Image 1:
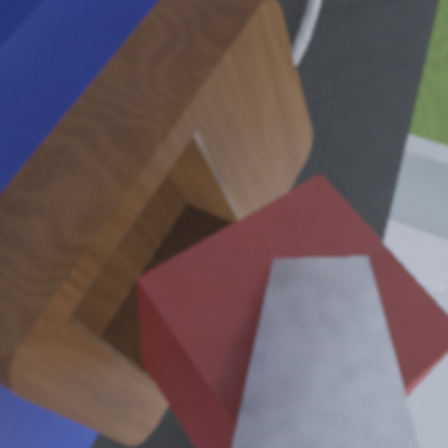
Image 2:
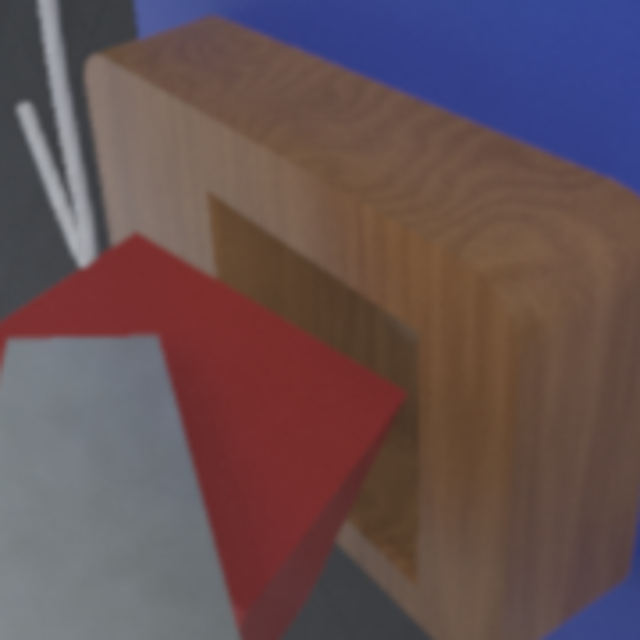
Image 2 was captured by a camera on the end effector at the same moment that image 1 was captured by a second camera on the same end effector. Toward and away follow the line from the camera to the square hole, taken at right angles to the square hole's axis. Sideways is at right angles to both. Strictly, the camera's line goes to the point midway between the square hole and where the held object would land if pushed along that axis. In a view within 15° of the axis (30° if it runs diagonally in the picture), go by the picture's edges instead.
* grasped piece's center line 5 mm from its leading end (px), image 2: (204, 435)
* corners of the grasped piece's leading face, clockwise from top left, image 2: (136, 230), (407, 393), (307, 599), (82, 434)
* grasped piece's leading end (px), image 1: (228, 272)
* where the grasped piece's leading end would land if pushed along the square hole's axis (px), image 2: (296, 378)
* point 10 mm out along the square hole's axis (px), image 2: (249, 407)
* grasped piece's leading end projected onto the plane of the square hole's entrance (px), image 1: (178, 250)
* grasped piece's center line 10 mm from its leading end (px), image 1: (256, 309)
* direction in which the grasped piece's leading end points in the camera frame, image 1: [-0.62, -0.67, 0.40]
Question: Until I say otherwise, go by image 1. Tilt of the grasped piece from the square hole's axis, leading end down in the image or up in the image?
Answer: up
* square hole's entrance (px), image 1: (174, 263)
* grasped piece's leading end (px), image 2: (222, 416)
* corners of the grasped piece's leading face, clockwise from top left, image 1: (136, 278), (320, 173), (289, 267), (142, 364)
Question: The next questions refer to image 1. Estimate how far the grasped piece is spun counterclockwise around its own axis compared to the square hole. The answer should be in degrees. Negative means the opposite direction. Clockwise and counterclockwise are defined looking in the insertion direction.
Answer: -16
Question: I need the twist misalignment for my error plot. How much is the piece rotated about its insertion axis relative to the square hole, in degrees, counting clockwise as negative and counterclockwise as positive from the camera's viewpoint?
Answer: -16°
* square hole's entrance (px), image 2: (306, 378)
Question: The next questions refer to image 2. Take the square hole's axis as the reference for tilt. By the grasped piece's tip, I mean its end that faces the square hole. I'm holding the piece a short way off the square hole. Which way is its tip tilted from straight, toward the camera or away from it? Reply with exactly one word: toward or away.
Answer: away
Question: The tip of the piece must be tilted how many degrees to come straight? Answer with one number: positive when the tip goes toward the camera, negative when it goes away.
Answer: +24°
